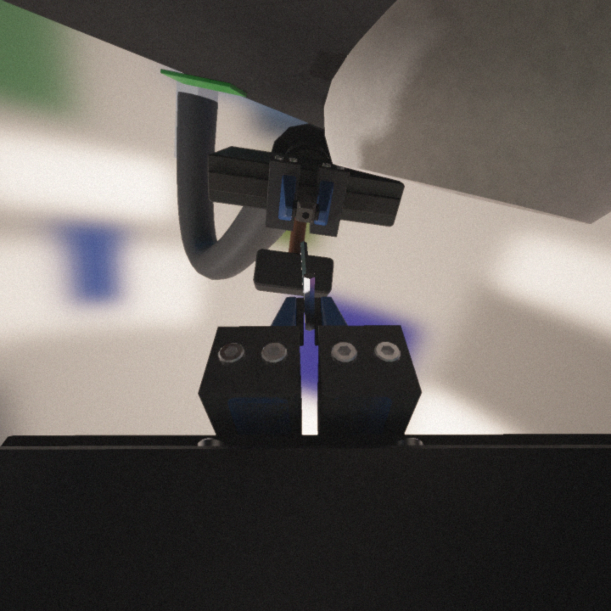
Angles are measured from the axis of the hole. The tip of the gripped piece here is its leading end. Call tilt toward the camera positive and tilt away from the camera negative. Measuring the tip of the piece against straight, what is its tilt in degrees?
+8°

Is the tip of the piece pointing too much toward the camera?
Yes

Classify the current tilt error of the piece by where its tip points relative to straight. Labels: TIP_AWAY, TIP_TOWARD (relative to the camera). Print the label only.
TIP_TOWARD

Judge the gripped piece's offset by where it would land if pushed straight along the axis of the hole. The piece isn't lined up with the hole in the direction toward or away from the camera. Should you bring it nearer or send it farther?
Nearer

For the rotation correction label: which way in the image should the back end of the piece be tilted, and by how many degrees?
Left, 3°

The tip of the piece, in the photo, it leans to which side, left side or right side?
left

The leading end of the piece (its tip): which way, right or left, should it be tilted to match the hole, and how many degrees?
Right, 3°
